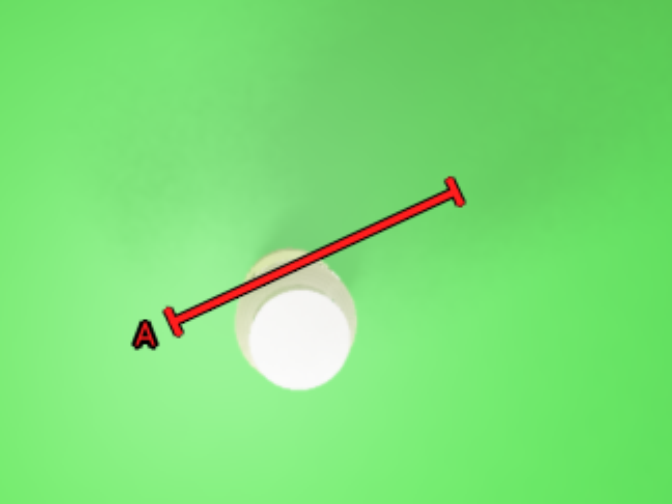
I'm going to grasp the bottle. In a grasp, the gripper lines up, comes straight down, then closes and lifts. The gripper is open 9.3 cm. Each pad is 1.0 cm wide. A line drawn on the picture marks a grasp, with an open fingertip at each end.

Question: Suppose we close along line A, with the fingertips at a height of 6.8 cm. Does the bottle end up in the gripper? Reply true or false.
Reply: false
